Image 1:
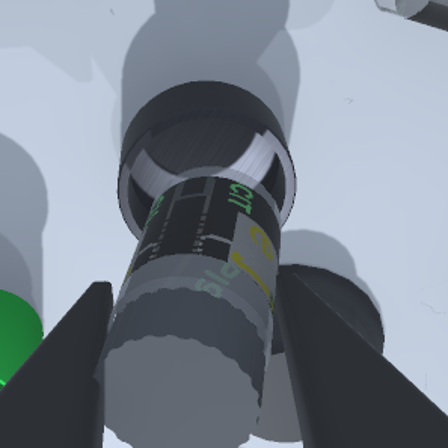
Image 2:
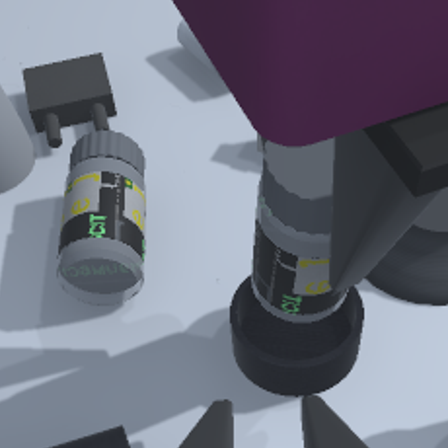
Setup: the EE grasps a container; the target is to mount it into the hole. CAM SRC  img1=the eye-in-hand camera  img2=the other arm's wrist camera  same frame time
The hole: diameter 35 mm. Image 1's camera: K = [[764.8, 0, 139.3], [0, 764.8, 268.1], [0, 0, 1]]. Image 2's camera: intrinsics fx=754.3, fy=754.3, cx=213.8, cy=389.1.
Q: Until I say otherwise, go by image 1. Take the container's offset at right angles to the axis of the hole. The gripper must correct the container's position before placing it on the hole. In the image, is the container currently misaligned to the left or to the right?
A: To the right
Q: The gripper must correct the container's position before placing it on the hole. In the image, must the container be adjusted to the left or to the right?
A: To the left
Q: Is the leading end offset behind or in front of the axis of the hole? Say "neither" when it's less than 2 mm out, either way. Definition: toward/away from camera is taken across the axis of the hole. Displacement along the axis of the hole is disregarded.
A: neither
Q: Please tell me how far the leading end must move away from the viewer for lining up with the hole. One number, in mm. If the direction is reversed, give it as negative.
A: -1.5
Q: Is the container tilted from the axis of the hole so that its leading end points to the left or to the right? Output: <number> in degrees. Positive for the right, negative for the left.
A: 10
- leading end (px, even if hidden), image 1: (216, 221)
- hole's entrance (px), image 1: (206, 192)
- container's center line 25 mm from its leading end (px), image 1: (200, 288)
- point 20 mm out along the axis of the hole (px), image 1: (211, 239)
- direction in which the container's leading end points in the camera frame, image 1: [0.20, -0.55, 0.81]
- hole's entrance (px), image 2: (296, 310)
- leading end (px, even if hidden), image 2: (299, 282)
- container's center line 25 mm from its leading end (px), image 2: (308, 232)
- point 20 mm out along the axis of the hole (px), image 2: (297, 265)
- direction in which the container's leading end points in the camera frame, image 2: [0.01, 0.38, 0.93]
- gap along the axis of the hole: 10.3 mm
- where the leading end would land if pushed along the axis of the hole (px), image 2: (298, 305)
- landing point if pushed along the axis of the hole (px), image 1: (213, 198)
